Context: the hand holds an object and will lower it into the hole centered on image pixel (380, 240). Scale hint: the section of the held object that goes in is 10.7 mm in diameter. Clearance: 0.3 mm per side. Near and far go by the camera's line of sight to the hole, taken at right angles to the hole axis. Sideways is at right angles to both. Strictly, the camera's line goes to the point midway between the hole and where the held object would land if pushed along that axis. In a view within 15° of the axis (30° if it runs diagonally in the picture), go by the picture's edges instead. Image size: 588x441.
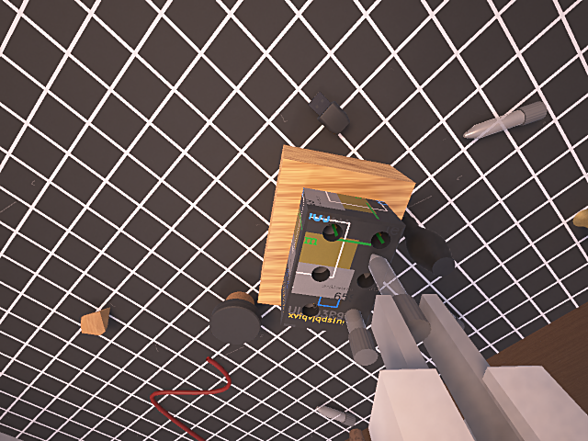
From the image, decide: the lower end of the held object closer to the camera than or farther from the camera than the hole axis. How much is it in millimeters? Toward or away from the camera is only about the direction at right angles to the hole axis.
Farther, 6 mm
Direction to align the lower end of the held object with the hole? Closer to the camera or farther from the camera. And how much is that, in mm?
Closer, 6 mm
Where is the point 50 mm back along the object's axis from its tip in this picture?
(408, 321)
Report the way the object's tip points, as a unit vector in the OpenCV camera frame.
[-0.03, -0.42, 0.91]
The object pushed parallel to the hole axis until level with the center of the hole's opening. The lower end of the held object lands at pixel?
(372, 254)
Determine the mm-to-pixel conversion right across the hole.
1.8
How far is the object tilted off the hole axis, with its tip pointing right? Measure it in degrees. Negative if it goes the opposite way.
0
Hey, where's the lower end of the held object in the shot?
(373, 255)
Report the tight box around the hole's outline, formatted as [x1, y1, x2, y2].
[370, 231, 390, 249]
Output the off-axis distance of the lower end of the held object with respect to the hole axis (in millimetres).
10 mm
